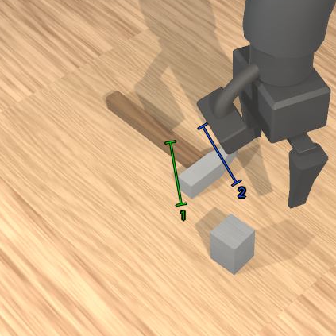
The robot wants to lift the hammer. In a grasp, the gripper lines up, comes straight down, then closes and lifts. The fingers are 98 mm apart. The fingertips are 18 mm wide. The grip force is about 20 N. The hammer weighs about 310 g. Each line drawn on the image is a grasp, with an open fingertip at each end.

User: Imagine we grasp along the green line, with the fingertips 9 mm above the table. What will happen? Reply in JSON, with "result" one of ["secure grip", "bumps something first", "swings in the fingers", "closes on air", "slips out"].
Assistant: {"result": "bumps something first"}
